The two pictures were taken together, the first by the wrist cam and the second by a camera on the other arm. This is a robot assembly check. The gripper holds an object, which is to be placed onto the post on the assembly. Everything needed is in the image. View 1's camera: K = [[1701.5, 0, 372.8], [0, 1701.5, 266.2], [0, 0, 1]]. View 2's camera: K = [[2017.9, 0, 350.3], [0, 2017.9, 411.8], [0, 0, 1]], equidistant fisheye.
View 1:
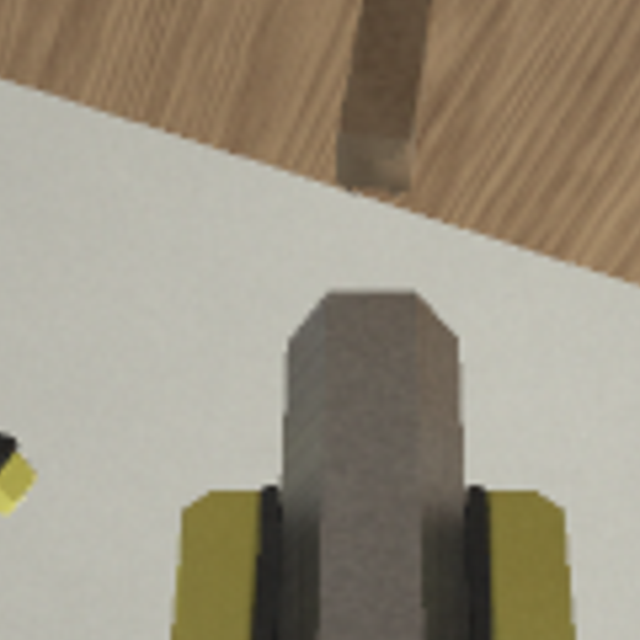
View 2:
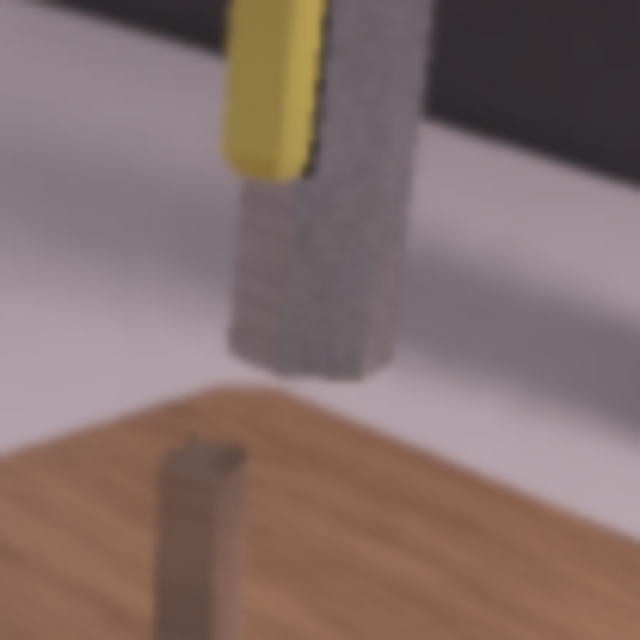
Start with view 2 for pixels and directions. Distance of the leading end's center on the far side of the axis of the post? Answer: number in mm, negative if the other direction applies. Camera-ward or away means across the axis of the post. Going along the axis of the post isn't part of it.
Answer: -3
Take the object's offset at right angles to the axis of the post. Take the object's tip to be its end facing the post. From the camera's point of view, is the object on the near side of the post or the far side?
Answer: The near side.
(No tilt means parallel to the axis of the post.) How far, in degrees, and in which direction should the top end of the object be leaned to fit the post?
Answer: 2° to the left
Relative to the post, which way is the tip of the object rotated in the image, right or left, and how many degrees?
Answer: Left, 2 degrees
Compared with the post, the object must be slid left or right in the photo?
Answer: Left
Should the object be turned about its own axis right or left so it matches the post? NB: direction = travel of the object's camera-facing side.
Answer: right
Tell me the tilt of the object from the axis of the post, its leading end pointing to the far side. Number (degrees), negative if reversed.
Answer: -6
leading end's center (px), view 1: [372, 337]
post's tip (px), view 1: [371, 174]
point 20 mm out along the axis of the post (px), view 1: [341, 358]
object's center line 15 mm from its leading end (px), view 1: [372, 484]
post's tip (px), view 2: [203, 447]
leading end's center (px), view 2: [310, 360]
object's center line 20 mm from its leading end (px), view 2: [332, 132]
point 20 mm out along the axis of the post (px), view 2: [211, 235]
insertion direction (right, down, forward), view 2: [-0.06, 0.92, 0.38]
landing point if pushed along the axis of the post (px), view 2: [304, 466]
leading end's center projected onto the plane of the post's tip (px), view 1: [385, 250]
